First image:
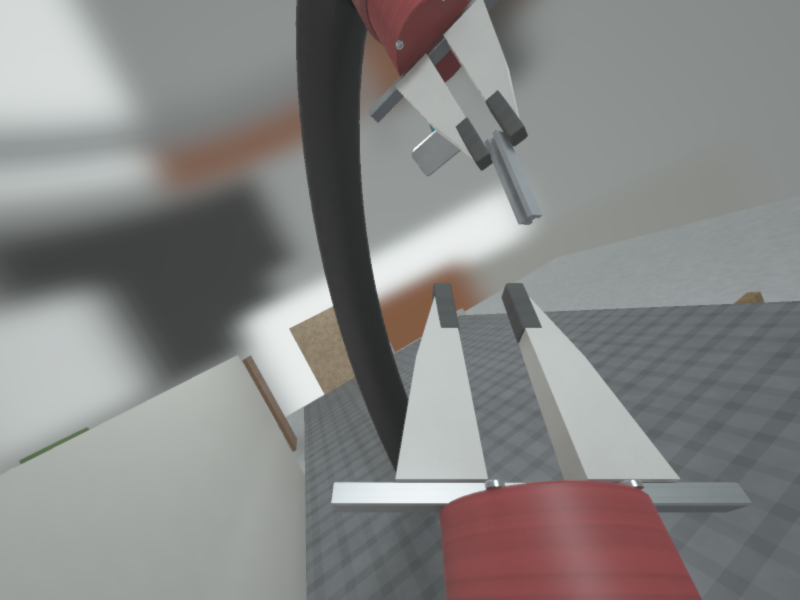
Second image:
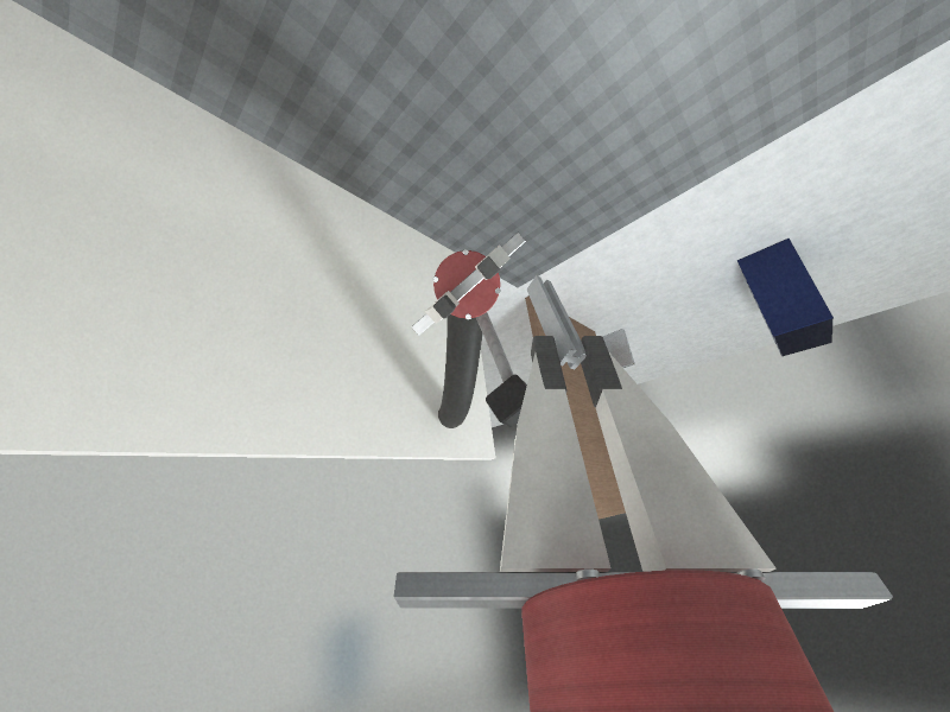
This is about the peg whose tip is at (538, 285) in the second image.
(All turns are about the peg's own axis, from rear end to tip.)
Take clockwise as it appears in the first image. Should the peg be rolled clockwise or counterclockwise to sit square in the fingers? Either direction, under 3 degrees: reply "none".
Clockwise
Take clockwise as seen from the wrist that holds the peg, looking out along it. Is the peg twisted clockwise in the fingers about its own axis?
Yes
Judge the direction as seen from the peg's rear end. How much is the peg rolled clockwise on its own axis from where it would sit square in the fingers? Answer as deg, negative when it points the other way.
27
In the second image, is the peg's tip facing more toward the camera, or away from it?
Away
